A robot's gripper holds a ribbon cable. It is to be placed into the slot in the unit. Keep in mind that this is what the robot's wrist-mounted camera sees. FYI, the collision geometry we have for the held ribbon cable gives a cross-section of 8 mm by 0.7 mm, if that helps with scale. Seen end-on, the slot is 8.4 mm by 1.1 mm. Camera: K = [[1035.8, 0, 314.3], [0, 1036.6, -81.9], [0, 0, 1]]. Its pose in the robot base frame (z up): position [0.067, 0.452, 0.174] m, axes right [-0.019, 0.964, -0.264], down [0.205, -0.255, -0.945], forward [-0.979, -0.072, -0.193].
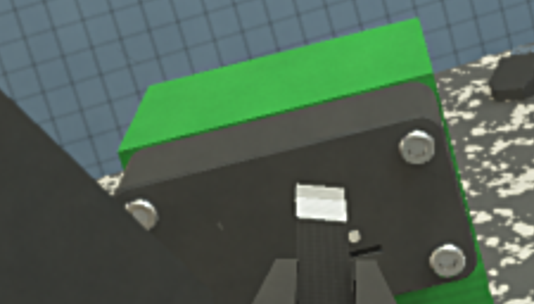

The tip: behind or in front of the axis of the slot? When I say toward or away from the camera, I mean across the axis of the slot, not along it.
in front
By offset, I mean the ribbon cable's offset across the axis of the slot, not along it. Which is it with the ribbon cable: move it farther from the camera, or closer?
Move it farther from the camera, 19.5 mm.
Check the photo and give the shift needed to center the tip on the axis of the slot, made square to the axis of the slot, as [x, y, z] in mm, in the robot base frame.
[0.0, 1.7, -20.6]
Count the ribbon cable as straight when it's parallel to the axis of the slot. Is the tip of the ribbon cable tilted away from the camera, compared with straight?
No
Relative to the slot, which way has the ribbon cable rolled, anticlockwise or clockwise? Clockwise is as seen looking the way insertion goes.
clockwise
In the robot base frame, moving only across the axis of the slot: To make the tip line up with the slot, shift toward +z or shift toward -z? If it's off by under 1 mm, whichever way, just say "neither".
-z
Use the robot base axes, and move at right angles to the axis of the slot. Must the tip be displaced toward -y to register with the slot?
no
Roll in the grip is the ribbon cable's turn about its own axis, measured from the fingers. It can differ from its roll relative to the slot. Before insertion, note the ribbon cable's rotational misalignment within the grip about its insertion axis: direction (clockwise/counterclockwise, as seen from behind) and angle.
Clockwise, 6°
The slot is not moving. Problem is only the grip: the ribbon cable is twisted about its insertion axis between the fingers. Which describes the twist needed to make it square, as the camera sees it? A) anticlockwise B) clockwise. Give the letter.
A
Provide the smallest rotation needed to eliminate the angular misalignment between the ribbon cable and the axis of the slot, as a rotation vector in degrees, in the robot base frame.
[0, -4, -1]
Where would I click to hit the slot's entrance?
(359, 253)
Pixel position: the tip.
(319, 188)
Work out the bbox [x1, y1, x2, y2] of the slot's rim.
[336, 245, 381, 261]
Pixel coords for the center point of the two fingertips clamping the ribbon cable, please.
(325, 269)
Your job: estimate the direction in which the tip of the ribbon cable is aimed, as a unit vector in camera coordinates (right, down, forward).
[-0.02, -0.26, 0.97]
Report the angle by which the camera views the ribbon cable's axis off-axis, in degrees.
30
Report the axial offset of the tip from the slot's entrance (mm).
13.2
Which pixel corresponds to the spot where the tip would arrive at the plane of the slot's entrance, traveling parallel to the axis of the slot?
(320, 154)
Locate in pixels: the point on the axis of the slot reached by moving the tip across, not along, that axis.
(360, 293)
